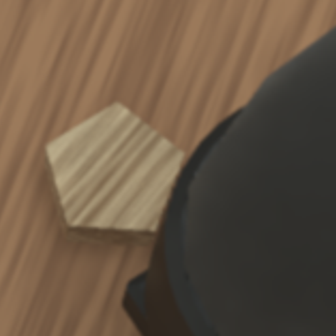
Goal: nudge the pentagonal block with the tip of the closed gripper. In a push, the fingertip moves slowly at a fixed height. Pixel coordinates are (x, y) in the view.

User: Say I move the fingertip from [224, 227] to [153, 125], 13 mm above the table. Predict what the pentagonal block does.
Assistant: It slides, and turns counterclockwise by about 40° (seen from above).
